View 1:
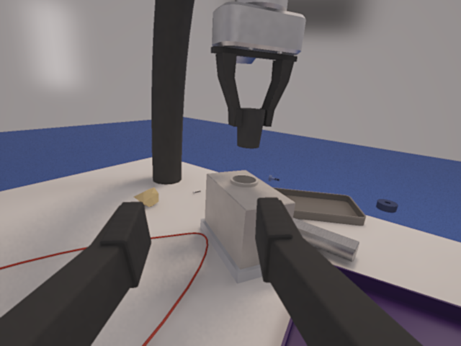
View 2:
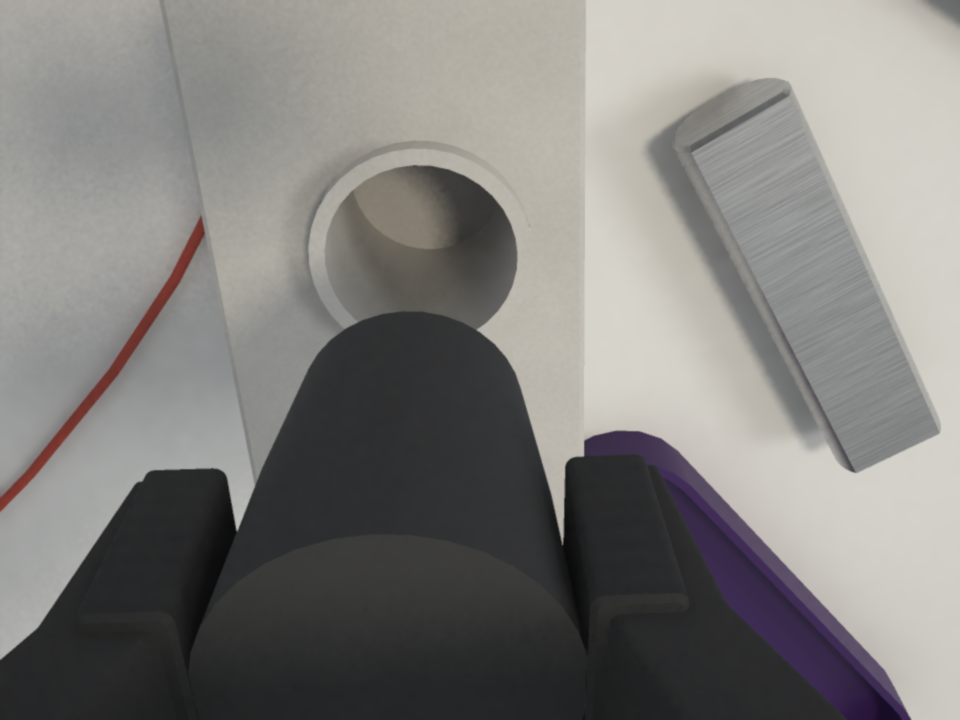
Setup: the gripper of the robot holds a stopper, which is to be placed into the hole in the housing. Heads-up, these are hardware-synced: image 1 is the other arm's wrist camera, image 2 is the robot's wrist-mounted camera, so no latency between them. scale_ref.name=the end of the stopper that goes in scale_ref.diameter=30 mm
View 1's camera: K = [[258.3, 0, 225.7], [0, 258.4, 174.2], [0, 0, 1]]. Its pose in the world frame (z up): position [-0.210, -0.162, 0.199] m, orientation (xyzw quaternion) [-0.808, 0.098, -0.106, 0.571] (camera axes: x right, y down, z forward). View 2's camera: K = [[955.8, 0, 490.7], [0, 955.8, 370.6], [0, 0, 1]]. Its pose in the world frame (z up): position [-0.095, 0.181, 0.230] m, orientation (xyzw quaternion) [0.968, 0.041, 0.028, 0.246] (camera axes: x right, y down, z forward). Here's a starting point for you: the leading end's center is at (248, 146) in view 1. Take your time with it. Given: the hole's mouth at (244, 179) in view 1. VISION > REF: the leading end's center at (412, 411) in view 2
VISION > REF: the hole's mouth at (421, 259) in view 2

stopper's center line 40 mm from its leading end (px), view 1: (251, 112)
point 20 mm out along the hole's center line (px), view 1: (245, 163)
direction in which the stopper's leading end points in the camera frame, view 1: [-0.06, 0.94, 0.33]
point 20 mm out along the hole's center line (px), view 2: (417, 313)
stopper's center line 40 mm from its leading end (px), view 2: (393, 661)
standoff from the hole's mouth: 43.0 mm
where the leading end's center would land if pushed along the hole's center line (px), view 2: (422, 272)
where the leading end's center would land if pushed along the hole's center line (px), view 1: (245, 179)
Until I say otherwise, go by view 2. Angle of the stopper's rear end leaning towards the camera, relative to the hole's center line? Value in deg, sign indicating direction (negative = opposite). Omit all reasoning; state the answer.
0
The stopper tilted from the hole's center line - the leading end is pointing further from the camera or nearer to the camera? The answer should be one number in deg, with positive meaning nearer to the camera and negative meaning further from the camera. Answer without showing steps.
0
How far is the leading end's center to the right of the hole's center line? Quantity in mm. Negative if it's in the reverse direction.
0.4
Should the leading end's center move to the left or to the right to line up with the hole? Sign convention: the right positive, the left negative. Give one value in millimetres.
-0.4
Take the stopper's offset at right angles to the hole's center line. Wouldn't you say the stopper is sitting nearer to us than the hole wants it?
No
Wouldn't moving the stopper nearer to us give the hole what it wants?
Yes
